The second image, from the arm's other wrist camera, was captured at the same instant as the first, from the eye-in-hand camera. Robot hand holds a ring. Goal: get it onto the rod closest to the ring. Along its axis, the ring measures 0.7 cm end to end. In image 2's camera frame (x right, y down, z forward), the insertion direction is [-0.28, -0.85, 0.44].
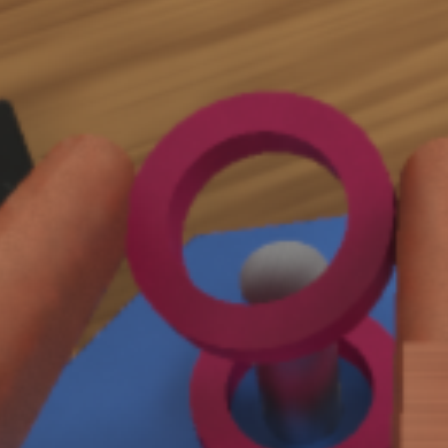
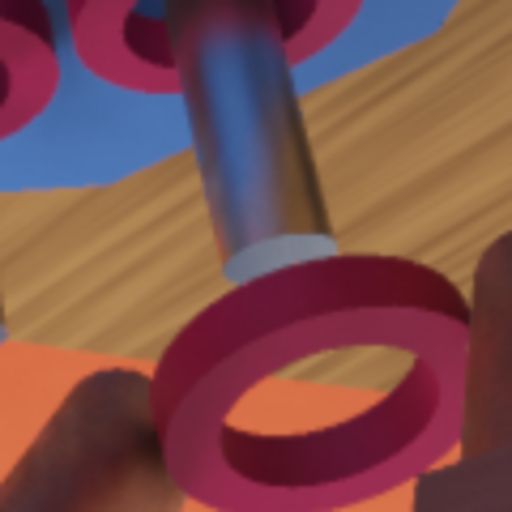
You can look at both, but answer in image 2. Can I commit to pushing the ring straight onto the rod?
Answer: Not yet. Swing the ring's back end 4 degrees left and 17 degrees away from the camera, pivoting on its leading end. Then slide it straight on.
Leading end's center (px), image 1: (268, 235)
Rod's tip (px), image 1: (285, 278)
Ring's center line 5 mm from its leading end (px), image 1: (259, 221)
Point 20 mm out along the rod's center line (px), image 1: (273, 187)
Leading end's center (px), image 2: (312, 366)
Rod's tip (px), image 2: (280, 260)
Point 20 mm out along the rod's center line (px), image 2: (326, 439)
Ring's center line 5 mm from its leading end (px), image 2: (326, 405)
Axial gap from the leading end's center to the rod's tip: 13.0 mm
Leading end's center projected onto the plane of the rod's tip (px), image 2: (282, 250)
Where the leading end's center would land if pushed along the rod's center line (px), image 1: (276, 291)
